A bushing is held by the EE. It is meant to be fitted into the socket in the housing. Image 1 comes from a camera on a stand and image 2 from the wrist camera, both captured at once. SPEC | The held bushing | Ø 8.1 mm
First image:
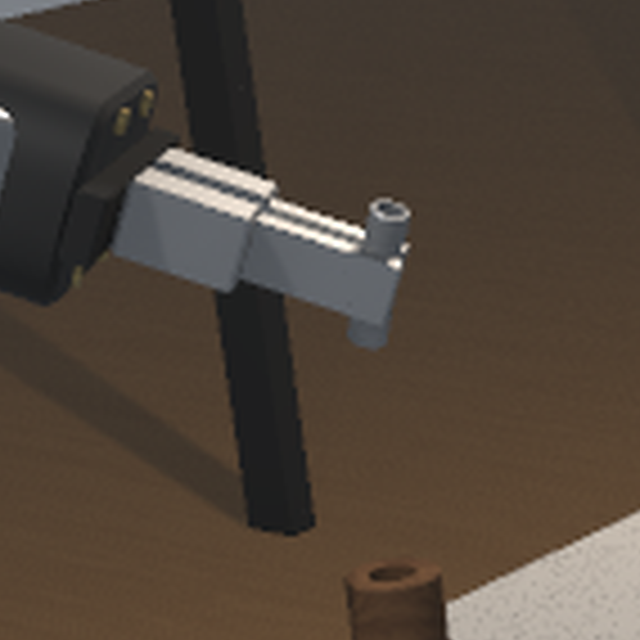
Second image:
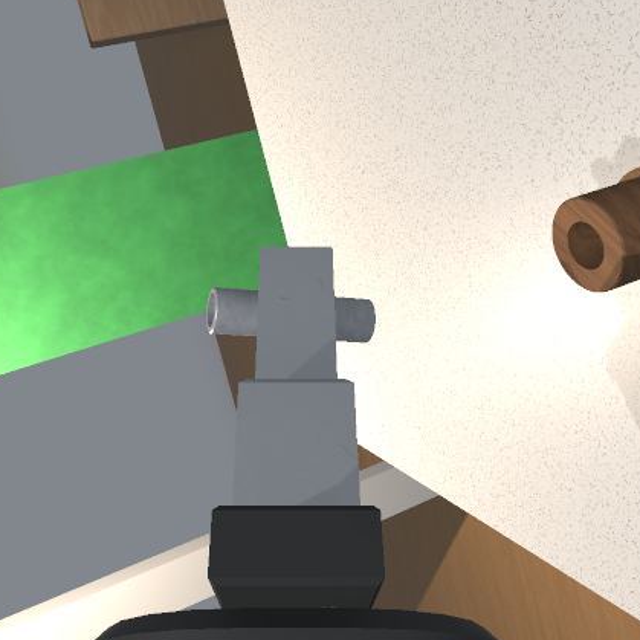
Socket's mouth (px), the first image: (392, 573)
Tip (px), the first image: (366, 338)
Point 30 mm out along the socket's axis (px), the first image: (374, 437)
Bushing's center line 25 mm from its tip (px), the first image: (386, 230)
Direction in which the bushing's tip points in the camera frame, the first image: [-0.25, 0.79, 0.57]
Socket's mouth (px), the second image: (585, 245)
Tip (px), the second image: (366, 320)
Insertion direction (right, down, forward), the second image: [0.91, -0.27, 0.32]
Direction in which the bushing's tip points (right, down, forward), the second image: [0.95, 0.09, 0.31]
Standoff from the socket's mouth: 50.7 mm
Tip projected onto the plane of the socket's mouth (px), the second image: (579, 248)
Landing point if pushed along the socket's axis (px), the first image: (397, 570)
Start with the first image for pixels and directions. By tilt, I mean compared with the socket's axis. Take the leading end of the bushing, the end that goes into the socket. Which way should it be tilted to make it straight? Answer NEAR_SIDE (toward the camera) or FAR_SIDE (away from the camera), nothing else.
NEAR_SIDE
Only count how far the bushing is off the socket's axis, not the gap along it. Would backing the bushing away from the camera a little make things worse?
Yes
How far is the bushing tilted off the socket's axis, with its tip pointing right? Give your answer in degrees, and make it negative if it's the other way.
-16
